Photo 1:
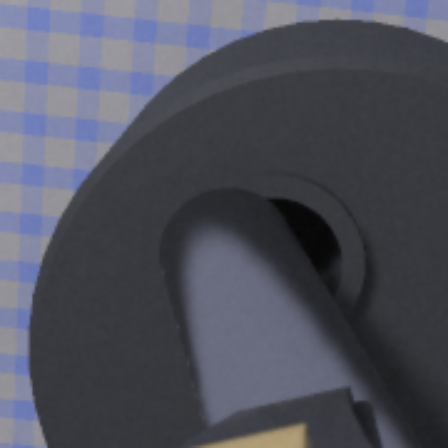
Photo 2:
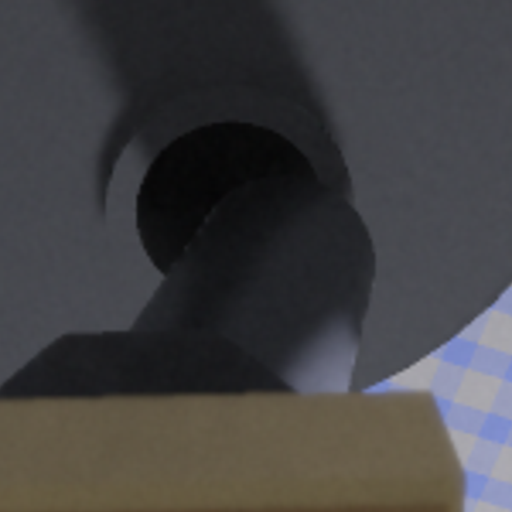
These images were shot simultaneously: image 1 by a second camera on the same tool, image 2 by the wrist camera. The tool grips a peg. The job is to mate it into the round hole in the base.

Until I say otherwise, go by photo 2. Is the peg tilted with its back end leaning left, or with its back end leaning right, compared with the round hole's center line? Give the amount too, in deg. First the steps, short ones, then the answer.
Tip at [284, 263]
30 mm back along its center line: [252, 333]
If it were straight, that would be at [309, 361]
The difference has a component of 49.6 px left
At about 9.27 px/mm, that's 49.6 / 9.27 = 5.4 mm
Its back end leans asin(5.4 / 30) = 10° that way, so its tip points right
Answer: Left, 10 deg
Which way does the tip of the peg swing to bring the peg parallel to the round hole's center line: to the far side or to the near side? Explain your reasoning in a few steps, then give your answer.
Tip at [284, 263]
30 mm back along its center line: [252, 333]
If it were straight, that would be at [309, 361]
The difference has a component of 36.0 px to the near side
At about 8.5 px/mm, that's 36.0 / 8.5 = 4.2 mm
Its back end leans asin(4.2 / 30) = 8° that way, so its tip points to the far side
Answer: Near side
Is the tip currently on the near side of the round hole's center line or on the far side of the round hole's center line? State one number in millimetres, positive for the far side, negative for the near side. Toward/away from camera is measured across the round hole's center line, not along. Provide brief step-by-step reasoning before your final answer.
Photo 2: tip at [284, 263], round hole at [229, 212]
Photo 1: tip at [226, 252], round hole at [273, 264]
Let g be the gap along the axis, d the offset away from photo 2's camera, and s the offset to the right in photo 2
s ≈ 5.3 mm
In photo 2 it looks 7.5 mm out along the axis: 0.33 g + 0.94 d - 0.03 s = 7.5
In photo 1 it looks -0.8 mm out along the axis: 0.3 g - 0.78 d + 0.55 s = -0.8
Solving: g = 4.6 mm, d = 6.5 mm
Answer: 6.5
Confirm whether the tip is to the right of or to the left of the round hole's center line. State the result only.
Right
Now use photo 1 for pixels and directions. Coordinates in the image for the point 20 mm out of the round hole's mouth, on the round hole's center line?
[267, 302]
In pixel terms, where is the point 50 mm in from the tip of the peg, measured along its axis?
[280, 377]
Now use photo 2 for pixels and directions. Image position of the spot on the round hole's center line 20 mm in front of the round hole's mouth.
[240, 268]
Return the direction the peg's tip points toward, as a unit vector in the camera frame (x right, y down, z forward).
[0.22, -0.20, 0.96]
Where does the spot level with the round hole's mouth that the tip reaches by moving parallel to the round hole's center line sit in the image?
[281, 250]
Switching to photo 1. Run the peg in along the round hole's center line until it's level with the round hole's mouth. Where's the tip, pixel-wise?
[228, 244]
